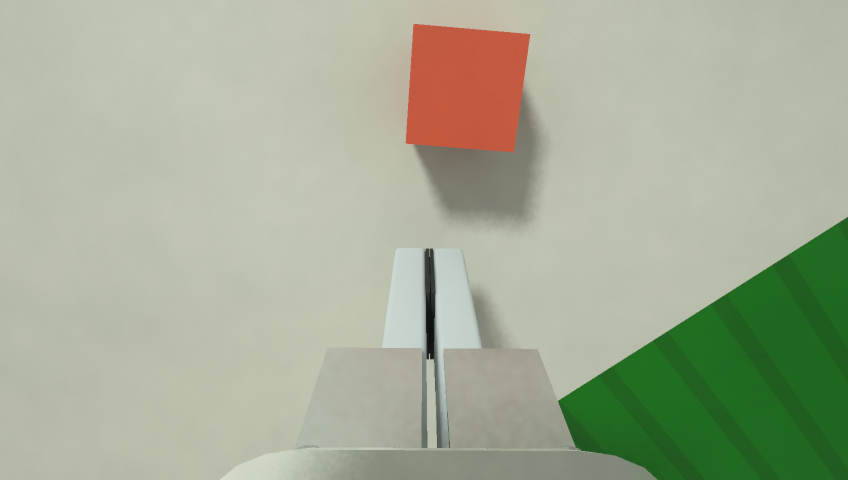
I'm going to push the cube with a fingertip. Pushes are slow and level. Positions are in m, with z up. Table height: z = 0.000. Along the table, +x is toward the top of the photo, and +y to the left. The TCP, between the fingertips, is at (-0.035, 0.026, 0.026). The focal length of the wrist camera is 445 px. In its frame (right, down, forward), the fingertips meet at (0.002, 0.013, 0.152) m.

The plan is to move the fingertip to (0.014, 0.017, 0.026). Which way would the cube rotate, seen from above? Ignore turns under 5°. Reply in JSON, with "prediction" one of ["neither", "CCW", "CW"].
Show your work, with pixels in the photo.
The push goes from (428, 278) to (455, 131).
In the photo, it goes mostly up.
The center of mass is at (461, 91).
The push's line passes through the center of mass.
Pushing up, through the center of mass, slides it with almost no turn.
Answer: {"prediction": "neither"}
